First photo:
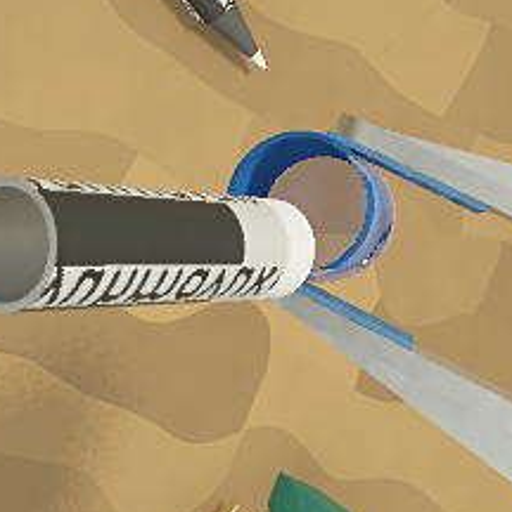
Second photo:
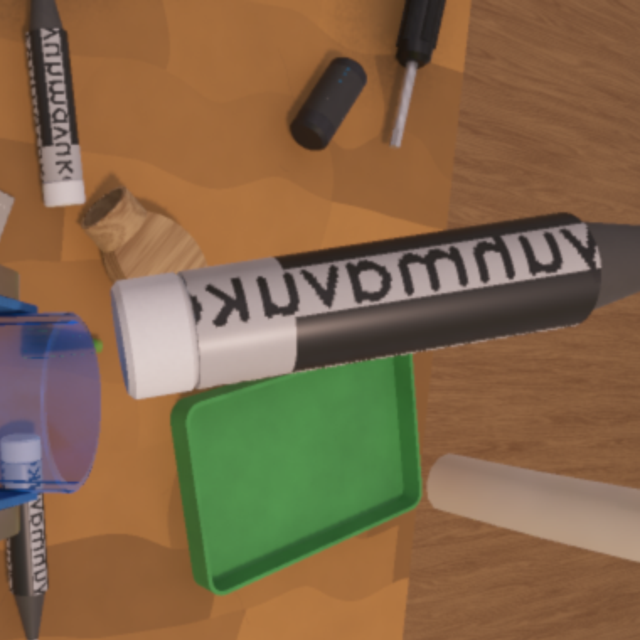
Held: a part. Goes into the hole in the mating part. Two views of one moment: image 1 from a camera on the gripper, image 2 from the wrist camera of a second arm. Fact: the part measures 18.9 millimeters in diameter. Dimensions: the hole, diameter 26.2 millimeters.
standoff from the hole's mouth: 7.5 mm
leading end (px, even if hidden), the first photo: (272, 248)
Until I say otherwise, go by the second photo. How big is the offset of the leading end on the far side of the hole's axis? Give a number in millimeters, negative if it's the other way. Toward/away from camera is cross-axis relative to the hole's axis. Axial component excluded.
0.0
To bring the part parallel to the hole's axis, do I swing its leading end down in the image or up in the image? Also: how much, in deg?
9° up
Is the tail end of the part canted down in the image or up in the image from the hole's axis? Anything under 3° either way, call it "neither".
up
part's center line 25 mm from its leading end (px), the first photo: (200, 247)
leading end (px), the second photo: (119, 341)
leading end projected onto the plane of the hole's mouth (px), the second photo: (74, 342)
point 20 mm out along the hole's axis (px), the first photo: (284, 199)
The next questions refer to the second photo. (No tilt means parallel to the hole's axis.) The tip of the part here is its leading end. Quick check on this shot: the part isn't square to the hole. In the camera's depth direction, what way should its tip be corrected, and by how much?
Away from the camera, 19°
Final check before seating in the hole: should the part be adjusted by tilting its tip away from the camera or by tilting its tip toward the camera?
It should be adjusted by tilting its tip 19° away from the camera.
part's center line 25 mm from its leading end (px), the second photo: (272, 316)
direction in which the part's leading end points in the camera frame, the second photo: [-0.98, 0.17, -0.09]
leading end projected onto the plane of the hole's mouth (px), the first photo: (277, 249)
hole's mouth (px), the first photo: (298, 204)
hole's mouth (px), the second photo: (75, 402)
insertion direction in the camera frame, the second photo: [-0.97, 0.00, 0.24]
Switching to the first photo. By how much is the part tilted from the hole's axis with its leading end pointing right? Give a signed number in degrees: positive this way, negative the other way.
21
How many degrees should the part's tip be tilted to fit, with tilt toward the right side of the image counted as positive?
-21°
